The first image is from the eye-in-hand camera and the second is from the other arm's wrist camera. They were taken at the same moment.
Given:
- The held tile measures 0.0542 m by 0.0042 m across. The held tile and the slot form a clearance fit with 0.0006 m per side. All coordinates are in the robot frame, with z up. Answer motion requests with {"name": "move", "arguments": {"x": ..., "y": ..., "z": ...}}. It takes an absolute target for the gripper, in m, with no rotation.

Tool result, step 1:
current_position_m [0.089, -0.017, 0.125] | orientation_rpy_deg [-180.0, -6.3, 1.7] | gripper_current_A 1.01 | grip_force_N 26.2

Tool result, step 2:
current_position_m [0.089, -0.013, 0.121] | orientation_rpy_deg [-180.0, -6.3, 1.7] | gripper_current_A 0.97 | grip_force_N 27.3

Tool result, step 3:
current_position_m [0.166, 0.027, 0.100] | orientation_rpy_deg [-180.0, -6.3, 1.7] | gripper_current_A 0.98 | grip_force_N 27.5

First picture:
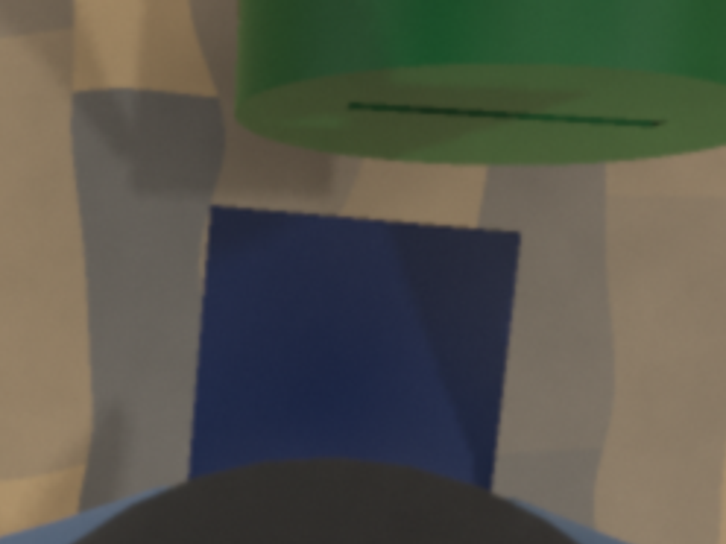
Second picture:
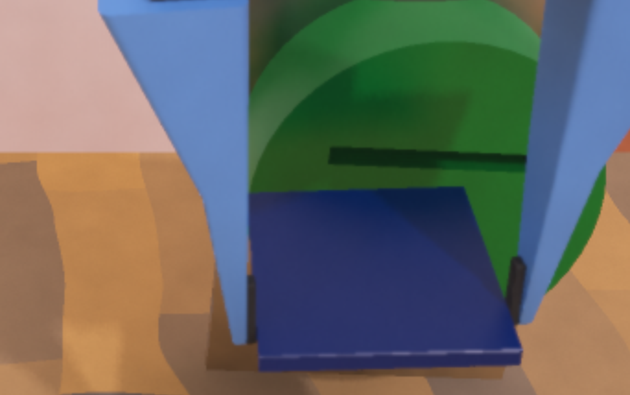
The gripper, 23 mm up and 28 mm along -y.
{"name": "move", "arguments": {"x": 0.166, "y": -0.001, "z": 0.123}}

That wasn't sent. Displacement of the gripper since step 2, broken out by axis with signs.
[0.077, 0.040, -0.021]
